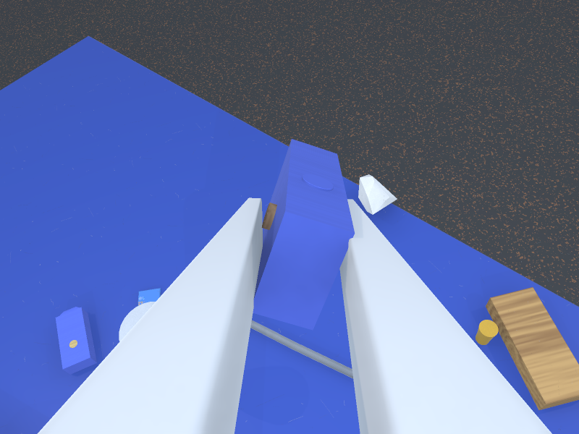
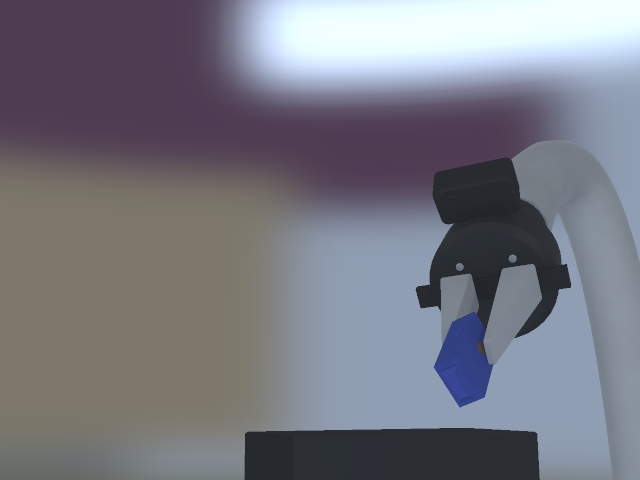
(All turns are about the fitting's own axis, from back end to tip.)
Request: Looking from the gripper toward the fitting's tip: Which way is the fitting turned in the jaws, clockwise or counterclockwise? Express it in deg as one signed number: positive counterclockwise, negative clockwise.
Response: -18
